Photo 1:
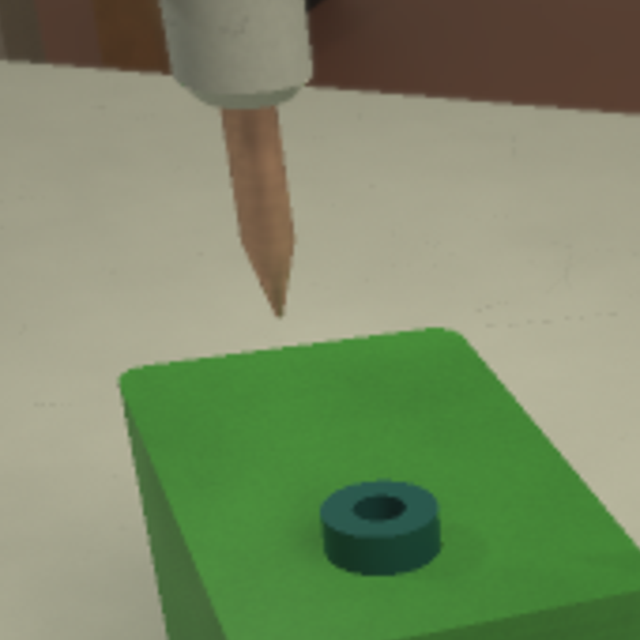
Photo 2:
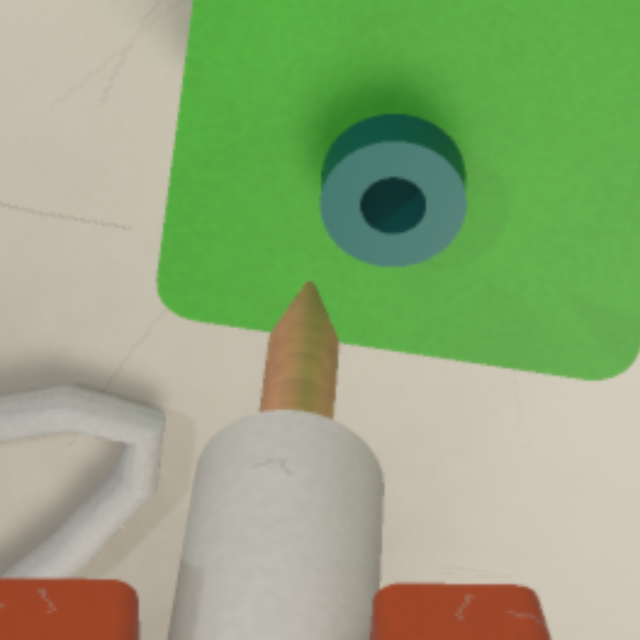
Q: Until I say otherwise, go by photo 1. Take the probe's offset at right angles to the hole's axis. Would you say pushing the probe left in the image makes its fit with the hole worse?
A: Yes
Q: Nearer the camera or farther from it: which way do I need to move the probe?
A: Nearer the camera.
